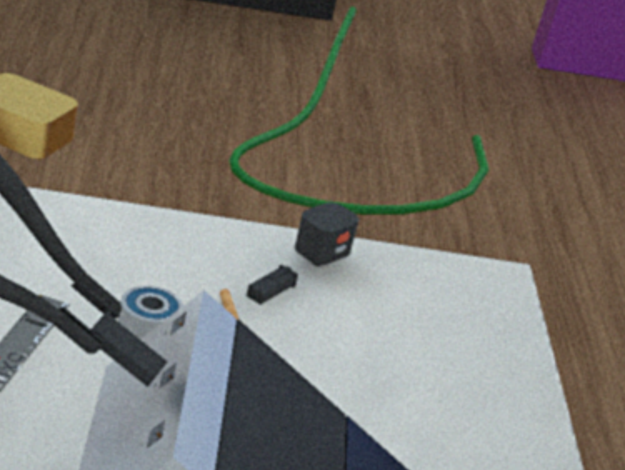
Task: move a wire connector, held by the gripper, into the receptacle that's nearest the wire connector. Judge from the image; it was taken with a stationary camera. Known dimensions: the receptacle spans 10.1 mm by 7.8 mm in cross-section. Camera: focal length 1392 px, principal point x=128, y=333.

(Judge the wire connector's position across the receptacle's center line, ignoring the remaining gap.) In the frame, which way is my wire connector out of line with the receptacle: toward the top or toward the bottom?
bottom
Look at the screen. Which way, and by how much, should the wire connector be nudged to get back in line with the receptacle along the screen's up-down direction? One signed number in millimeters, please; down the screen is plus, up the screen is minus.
-2.0 mm
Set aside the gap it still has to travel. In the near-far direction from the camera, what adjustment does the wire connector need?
Move it farther from the camera.
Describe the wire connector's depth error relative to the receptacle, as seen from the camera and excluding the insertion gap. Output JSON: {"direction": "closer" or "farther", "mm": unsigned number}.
{"direction": "closer", "mm": 5.3}
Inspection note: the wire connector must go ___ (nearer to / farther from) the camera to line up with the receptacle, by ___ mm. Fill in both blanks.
Farther from, 5.3 mm
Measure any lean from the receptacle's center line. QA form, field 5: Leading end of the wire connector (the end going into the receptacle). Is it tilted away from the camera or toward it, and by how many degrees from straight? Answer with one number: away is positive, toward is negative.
-20°
